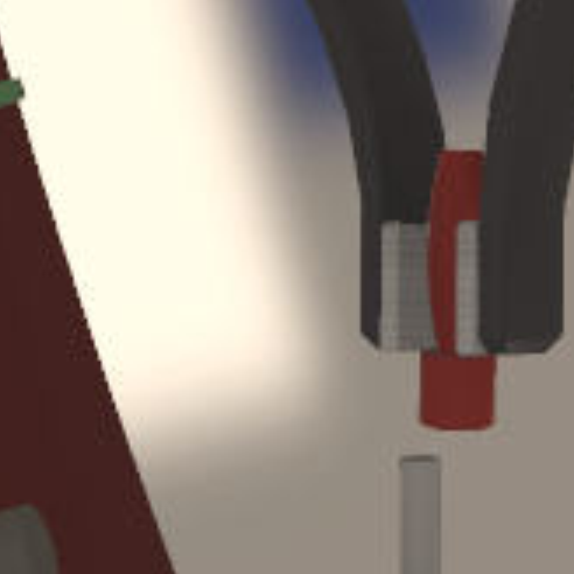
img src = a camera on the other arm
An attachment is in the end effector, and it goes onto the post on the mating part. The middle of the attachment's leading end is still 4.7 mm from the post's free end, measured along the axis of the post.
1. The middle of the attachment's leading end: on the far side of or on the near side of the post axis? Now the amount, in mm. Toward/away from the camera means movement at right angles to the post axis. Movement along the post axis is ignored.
Can't tell exactly from this view: somewhere between 8 mm to the near side and 3 mm to the far side. A closer look or another angle would help.
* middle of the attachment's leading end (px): [456, 423]
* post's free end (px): [420, 458]
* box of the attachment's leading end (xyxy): [419, 415, 494, 431]
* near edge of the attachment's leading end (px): [457, 431]
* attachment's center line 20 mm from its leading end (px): [460, 264]
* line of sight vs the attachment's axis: 78 degrees
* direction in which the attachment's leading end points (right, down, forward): [-0.01, 0.97, 0.24]
